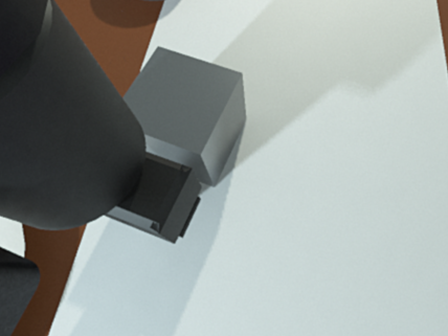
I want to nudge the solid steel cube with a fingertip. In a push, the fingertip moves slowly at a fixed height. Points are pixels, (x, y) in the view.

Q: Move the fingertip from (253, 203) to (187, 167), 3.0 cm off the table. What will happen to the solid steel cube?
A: It slides, and turns clockwise by about 30° (seen from above).
